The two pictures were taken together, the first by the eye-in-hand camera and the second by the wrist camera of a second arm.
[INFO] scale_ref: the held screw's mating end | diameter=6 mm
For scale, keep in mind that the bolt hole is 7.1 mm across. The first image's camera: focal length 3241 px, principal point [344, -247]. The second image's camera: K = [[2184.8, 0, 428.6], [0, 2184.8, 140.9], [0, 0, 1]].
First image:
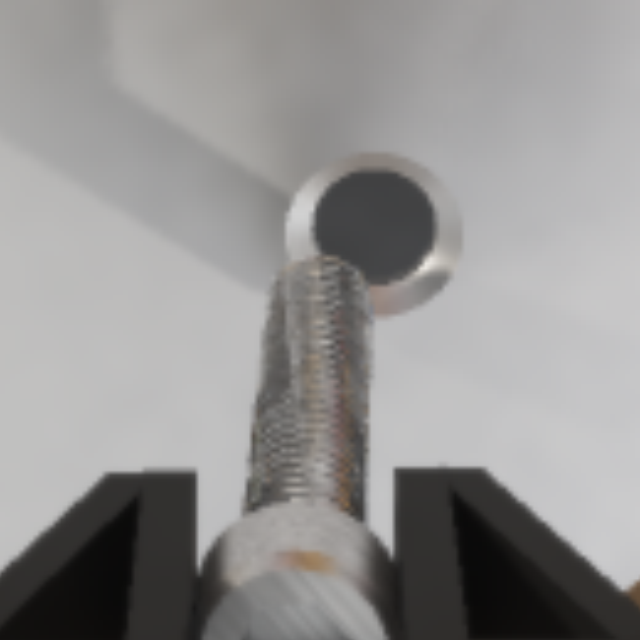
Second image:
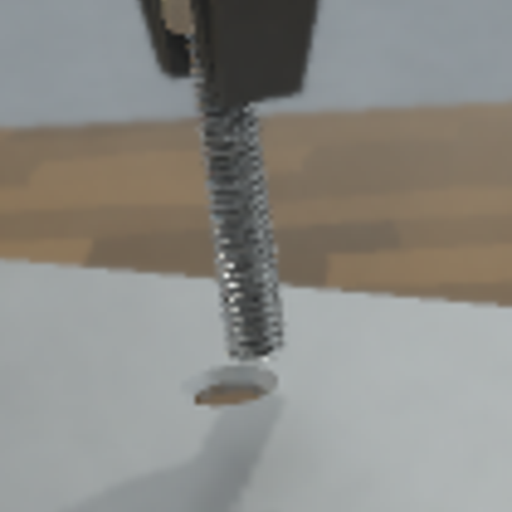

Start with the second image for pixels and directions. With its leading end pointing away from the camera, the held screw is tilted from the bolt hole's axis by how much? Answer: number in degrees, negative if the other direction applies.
2

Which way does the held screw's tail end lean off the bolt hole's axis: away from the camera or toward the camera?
toward

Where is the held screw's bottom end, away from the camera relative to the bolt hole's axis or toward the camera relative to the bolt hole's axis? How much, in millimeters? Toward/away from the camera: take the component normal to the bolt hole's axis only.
2.2 mm toward

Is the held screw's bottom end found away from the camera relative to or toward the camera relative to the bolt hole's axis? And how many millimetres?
2.2 mm toward

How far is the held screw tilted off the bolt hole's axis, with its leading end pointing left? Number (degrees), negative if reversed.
-1

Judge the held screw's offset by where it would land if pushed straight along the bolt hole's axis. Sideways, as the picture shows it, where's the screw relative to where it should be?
Too far right
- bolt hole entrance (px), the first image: [374, 235]
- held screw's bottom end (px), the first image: [319, 303]
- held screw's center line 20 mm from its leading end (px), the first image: [308, 464]
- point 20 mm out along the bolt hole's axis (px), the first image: [379, 396]
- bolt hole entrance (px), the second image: [228, 385]
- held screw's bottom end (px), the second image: [257, 351]
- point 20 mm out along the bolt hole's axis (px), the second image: [208, 193]
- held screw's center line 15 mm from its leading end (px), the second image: [239, 208]
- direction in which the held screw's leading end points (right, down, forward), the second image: [0.09, 0.94, 0.32]
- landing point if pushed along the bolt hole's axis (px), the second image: [261, 390]
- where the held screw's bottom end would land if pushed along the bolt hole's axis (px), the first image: [319, 272]

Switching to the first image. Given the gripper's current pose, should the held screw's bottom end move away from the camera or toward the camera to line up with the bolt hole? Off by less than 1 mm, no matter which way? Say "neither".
toward
